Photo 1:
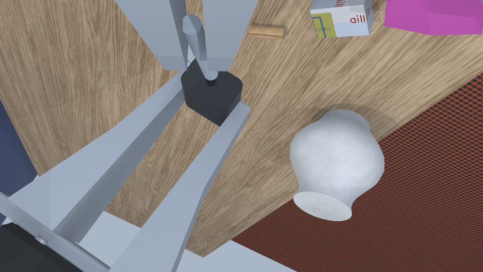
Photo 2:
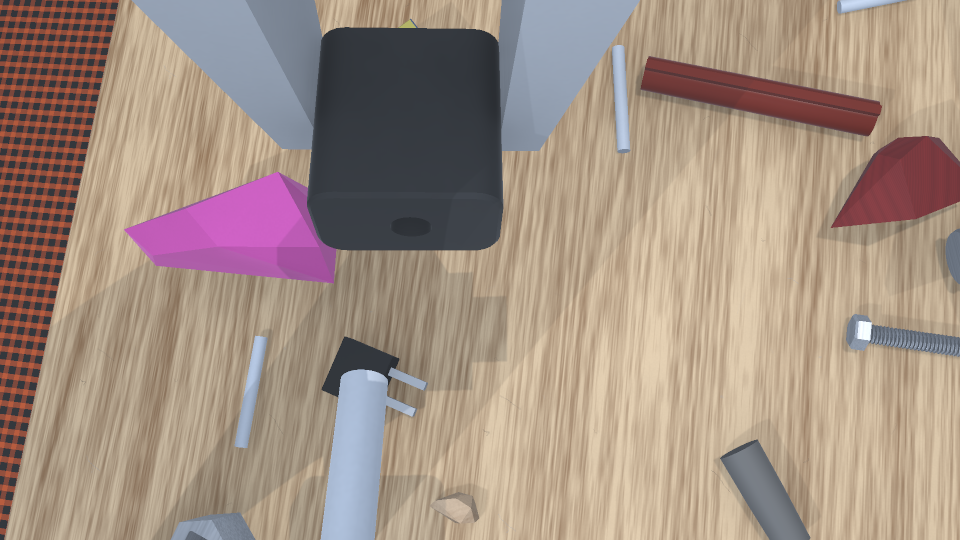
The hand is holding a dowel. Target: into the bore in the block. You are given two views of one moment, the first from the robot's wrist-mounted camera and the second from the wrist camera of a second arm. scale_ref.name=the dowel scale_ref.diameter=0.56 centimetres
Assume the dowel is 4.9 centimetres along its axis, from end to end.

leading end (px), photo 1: (210,73)
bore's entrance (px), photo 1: (211,80)
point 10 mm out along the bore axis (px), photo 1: (210,70)
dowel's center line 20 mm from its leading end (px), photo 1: (204,57)
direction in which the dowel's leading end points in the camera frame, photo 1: [0.03, 0.10, 0.99]
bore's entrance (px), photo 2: (411,227)
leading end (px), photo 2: (364,380)
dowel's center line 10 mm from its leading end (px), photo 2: (356,460)
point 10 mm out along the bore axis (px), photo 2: (409,292)
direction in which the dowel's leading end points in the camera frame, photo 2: [0.01, -0.81, 0.58]
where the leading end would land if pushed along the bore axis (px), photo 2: (373,204)
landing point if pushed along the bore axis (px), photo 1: (211,96)
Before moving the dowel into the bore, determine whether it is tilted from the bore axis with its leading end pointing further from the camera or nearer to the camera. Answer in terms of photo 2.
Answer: further
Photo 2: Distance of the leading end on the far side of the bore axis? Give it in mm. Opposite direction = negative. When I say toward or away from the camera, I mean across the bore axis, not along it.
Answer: -6.1
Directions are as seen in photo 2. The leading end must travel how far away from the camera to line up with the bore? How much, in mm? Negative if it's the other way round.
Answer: 6.1
